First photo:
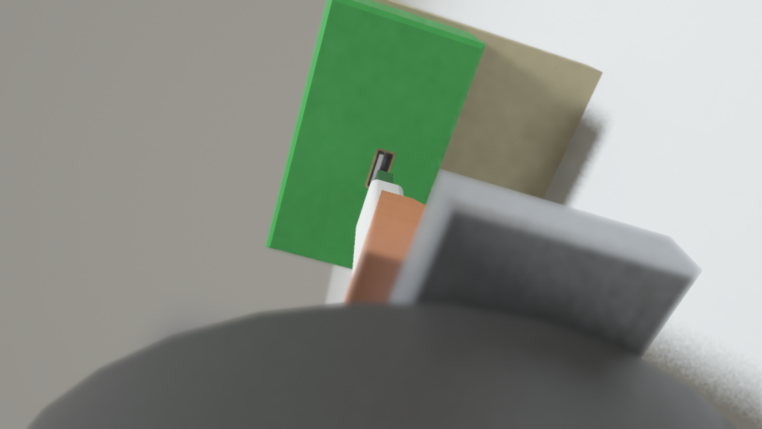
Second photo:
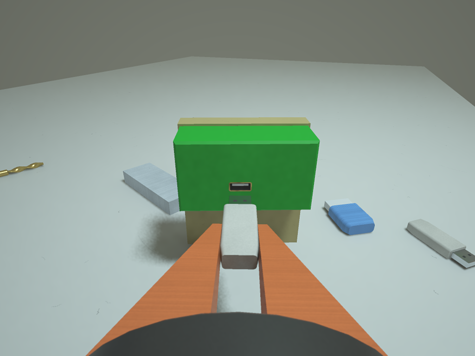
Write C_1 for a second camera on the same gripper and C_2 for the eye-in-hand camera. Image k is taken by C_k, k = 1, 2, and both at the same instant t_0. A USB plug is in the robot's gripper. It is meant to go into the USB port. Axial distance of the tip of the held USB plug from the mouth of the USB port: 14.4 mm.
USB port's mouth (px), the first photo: [380, 170]
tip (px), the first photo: [379, 189]
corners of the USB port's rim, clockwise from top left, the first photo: [378, 150], [393, 154], [381, 190], [367, 185]
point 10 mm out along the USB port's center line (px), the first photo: [380, 182]
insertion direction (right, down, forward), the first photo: [-0.01, -0.42, 0.91]
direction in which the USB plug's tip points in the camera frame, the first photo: [0.00, -0.46, 0.89]
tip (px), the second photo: [240, 198]
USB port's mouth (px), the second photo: [240, 186]
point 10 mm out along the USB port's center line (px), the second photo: [240, 195]
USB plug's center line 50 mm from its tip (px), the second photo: [239, 262]
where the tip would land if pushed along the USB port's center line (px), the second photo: [239, 186]
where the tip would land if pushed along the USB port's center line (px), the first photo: [378, 172]

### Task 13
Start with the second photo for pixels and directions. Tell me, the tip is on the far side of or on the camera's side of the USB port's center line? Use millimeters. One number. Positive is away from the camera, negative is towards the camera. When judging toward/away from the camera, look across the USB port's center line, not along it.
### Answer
-0.2

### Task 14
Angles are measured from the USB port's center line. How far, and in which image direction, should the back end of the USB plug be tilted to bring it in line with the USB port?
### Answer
2.5° to the right
